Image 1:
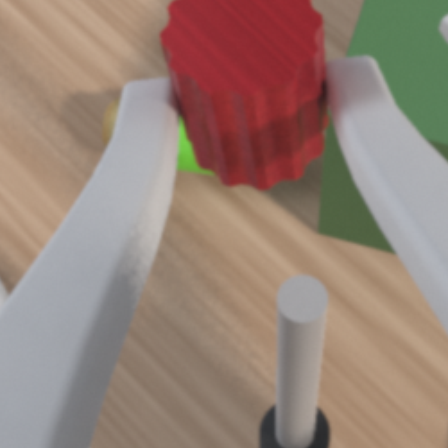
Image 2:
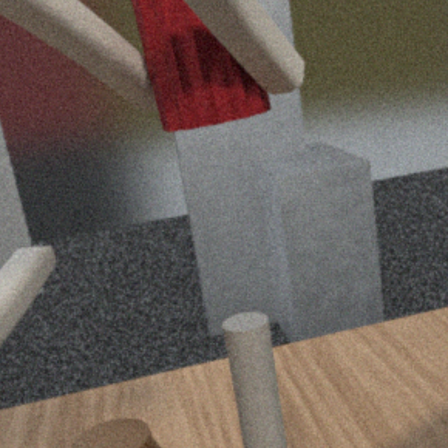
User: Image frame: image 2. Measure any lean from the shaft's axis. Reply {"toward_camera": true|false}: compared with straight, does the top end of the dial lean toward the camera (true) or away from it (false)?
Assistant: {"toward_camera": false}
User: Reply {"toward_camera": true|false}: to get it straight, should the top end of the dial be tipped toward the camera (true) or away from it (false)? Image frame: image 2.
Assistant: {"toward_camera": true}
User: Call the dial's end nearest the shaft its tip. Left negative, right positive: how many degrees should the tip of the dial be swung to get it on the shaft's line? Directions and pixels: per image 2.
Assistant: -3.6°
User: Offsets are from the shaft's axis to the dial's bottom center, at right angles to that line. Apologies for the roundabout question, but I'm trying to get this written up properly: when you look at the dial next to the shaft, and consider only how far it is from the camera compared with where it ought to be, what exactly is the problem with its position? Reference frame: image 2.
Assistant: It's too far from the camera
